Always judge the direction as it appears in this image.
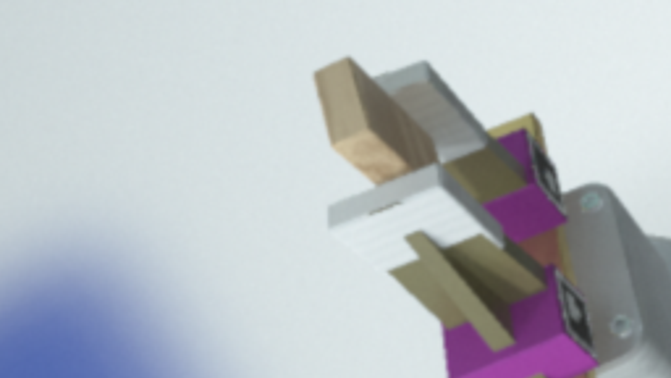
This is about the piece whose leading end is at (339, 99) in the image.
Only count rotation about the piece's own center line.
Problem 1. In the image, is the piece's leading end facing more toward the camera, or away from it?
Toward

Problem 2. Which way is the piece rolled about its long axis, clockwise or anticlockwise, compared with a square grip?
Anticlockwise
